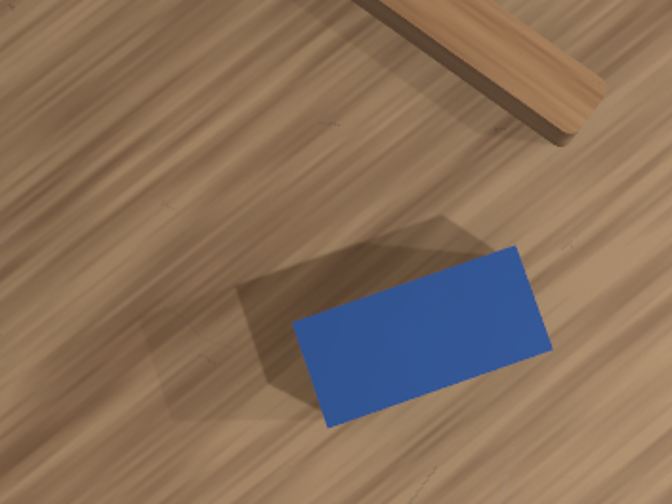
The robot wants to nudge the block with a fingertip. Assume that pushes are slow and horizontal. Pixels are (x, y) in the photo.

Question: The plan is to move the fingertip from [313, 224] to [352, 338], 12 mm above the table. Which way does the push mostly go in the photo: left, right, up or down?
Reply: down

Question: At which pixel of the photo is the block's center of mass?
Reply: [421, 336]

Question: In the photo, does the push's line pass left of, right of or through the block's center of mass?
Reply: Left of it

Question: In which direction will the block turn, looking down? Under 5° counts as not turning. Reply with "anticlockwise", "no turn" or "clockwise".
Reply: anticlockwise
